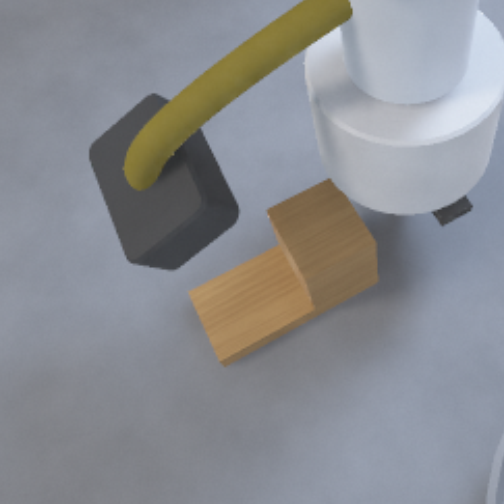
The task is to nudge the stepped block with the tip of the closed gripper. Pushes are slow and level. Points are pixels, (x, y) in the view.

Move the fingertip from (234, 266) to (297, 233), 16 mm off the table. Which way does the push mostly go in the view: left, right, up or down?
right

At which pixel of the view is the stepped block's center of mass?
(308, 261)

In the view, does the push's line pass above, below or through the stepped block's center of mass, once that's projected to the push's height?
Above it

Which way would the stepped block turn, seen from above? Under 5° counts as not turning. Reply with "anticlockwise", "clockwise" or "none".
clockwise
